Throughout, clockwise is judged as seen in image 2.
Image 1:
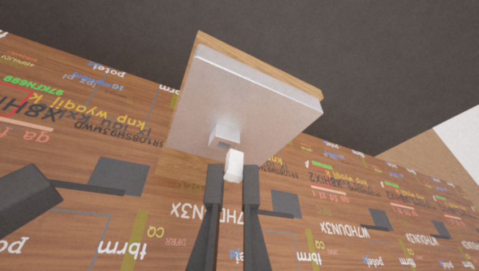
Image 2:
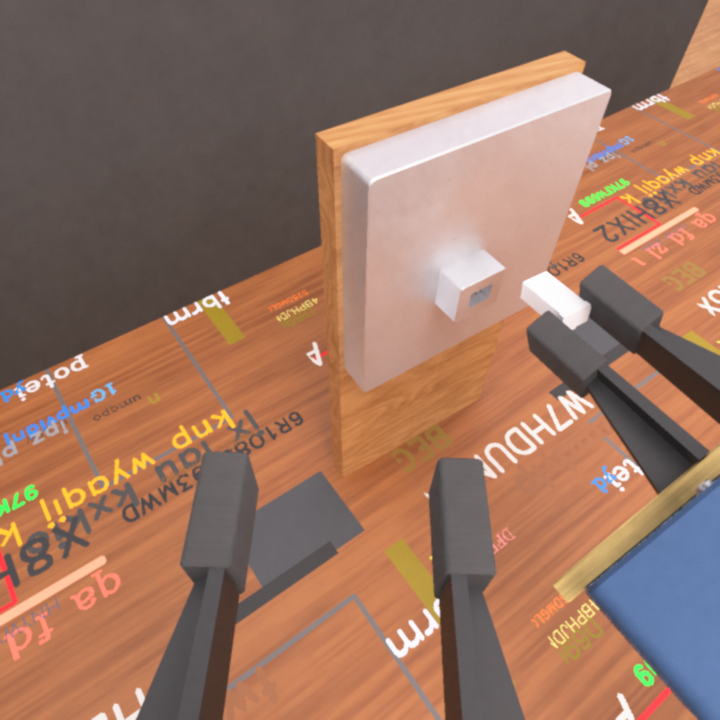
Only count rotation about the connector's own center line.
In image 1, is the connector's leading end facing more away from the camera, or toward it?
away

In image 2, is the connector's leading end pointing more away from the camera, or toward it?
away

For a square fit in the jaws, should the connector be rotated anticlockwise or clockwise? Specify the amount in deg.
anticlockwise, 23 degrees
